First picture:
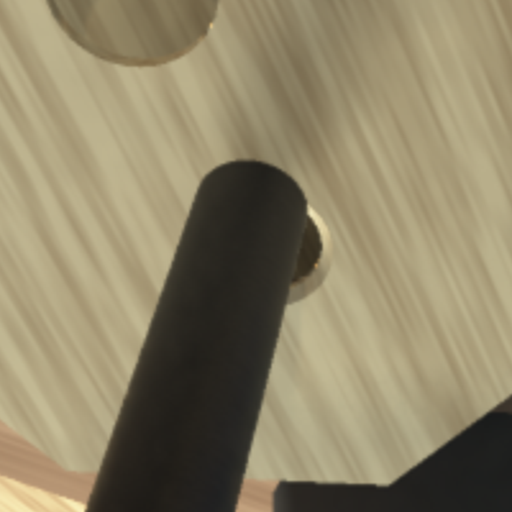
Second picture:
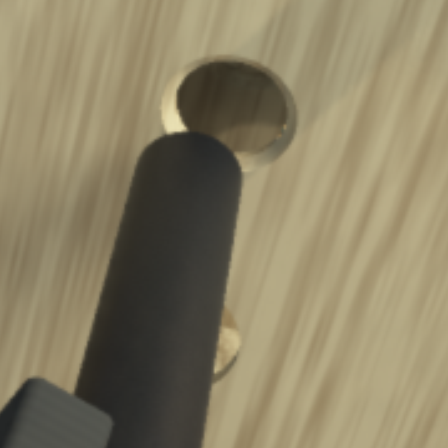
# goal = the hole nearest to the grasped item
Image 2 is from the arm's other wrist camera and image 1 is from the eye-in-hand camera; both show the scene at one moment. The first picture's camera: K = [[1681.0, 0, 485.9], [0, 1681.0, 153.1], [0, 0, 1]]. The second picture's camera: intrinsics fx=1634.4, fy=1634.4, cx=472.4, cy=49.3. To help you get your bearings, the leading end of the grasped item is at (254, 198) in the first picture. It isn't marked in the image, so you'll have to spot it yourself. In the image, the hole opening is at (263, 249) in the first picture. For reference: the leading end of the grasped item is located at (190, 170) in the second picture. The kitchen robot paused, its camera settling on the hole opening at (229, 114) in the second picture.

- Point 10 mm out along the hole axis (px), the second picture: (216, 159)
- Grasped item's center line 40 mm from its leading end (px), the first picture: (183, 436)
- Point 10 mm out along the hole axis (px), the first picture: (251, 295)
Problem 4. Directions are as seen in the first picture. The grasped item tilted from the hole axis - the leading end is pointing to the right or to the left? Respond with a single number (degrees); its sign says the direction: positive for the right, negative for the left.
0.4
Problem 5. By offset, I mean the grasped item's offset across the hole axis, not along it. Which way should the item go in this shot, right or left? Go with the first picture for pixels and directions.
It should go right.
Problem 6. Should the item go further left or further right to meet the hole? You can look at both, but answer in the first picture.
right
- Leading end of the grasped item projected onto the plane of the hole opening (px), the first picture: (257, 188)
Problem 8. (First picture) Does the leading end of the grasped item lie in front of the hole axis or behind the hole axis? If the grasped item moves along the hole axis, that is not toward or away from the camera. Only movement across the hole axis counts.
In front
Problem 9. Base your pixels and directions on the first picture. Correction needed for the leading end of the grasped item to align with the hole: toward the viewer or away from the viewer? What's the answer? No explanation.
Away
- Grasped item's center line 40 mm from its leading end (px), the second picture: (147, 374)
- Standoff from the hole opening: 2 mm
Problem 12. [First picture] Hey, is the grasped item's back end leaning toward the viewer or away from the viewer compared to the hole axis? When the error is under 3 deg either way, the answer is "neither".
Away
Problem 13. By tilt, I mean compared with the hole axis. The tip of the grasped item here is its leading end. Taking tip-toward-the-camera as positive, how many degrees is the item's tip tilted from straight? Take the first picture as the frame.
4.6 degrees
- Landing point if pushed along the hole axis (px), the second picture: (193, 160)
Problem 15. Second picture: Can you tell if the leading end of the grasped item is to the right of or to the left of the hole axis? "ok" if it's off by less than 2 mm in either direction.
Left
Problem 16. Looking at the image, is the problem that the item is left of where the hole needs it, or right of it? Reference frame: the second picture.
It's left of it.
